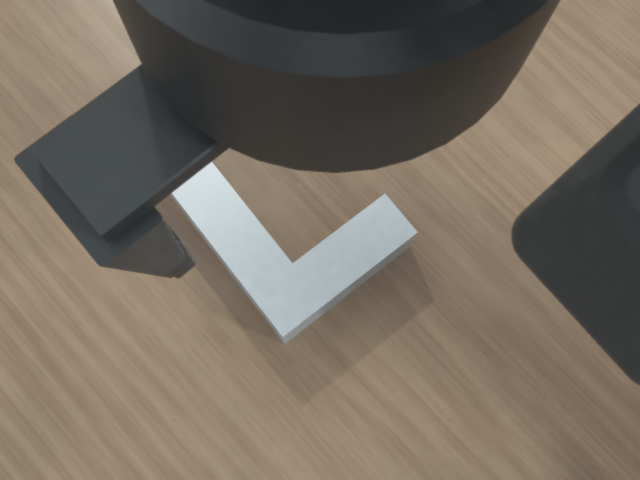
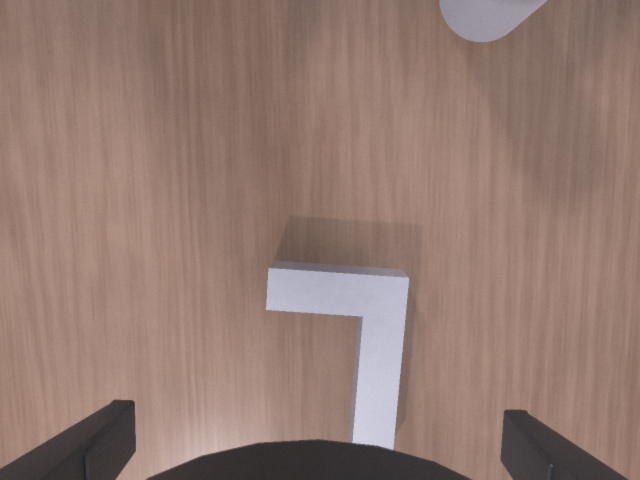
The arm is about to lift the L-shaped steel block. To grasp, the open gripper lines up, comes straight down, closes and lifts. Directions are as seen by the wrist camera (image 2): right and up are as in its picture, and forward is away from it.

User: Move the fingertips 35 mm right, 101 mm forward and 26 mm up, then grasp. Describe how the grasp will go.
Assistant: A finger hits the L-shaped steel block on the way in.

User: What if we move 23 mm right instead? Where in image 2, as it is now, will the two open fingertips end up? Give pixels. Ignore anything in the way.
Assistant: (212, 426) and (578, 435)

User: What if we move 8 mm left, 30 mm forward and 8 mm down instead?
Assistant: (147, 413) and (446, 420)

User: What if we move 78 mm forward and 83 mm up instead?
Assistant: (203, 184) and (434, 189)

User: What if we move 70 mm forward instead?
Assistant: (199, 362) and (439, 368)

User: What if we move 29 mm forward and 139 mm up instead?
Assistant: (168, 13) and (469, 18)
